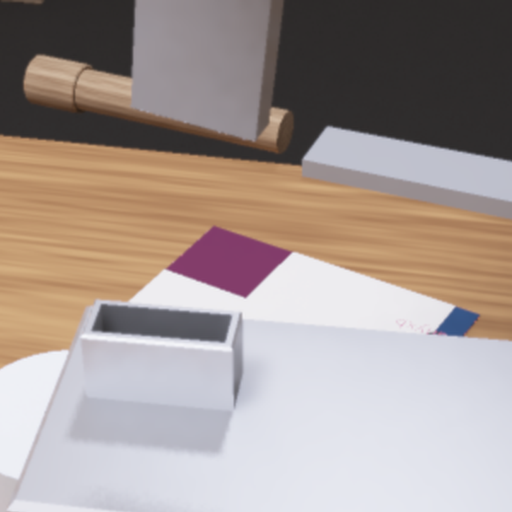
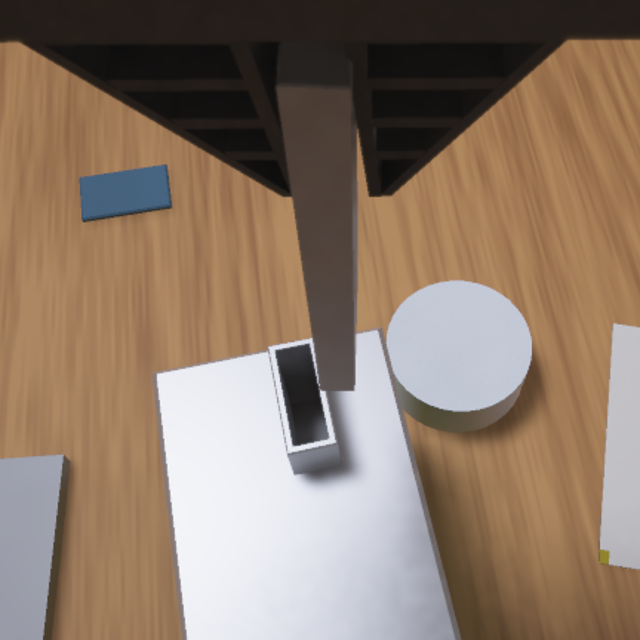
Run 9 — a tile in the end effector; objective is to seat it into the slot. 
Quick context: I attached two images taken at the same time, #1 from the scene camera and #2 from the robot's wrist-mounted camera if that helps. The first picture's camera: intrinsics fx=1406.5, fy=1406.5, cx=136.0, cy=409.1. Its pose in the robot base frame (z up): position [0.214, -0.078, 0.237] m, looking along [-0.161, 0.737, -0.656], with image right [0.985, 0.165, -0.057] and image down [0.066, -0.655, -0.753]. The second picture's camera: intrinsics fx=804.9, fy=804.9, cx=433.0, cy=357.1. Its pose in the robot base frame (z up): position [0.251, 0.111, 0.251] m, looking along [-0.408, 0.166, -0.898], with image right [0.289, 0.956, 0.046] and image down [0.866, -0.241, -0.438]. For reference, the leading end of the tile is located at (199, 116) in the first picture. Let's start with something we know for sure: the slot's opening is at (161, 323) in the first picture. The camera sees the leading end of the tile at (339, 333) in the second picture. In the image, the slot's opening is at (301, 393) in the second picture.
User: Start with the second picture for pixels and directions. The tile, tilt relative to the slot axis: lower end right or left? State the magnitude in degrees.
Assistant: left, 1.1 deg

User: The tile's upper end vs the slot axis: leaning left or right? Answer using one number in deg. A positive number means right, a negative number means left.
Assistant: 1.1

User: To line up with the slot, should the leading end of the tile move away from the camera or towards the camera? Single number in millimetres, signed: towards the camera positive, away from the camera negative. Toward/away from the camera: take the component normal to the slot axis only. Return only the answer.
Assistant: -6

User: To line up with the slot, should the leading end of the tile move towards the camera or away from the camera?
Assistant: away

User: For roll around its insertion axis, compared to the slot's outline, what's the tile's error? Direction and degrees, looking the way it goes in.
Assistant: Clockwise 13.2°

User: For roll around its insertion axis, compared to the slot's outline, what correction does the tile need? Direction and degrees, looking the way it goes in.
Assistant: Counterclockwise 13.2°

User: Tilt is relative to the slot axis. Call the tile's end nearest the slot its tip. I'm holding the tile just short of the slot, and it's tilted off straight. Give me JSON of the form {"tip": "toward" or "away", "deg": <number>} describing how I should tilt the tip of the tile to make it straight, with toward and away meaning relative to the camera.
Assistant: {"tip": "toward", "deg": 5.6}

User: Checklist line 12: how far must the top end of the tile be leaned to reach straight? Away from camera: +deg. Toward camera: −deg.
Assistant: 5.6°

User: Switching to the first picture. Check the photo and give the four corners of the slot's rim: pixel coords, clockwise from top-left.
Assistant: (101, 303), (233, 314), (225, 343), (90, 331)

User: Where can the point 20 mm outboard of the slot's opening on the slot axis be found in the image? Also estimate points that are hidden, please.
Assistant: (156, 225)

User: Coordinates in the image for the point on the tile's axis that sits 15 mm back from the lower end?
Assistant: (206, 29)

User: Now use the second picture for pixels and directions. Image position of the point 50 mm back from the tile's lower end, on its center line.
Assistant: (329, 174)

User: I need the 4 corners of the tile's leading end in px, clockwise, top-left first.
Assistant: (324, 278), (357, 279), (355, 391), (319, 391)

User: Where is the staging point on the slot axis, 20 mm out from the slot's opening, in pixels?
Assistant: (291, 352)

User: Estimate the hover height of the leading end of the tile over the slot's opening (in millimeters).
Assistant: 35 mm

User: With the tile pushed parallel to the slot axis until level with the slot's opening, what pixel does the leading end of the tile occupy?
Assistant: (349, 408)

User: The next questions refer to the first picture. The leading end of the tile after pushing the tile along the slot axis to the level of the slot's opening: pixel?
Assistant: (205, 293)

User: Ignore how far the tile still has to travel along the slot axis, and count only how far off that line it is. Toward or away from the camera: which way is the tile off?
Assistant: Away from the camera

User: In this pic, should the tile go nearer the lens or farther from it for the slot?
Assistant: Nearer
